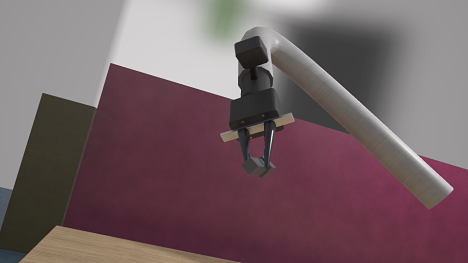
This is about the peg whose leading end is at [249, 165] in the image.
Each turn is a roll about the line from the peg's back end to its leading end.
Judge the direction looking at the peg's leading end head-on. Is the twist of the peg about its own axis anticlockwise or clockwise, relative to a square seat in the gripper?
Anticlockwise
